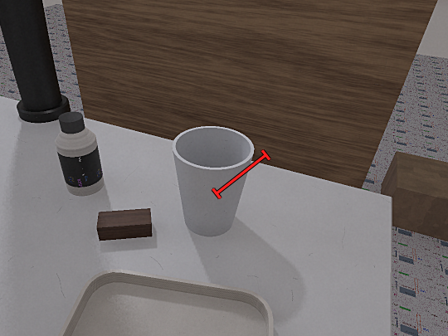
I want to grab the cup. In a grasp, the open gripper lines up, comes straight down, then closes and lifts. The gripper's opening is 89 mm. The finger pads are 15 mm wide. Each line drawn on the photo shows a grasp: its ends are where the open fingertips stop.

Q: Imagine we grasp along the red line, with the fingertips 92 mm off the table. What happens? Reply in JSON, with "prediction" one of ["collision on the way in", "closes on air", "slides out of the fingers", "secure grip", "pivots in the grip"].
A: {"prediction": "slides out of the fingers"}
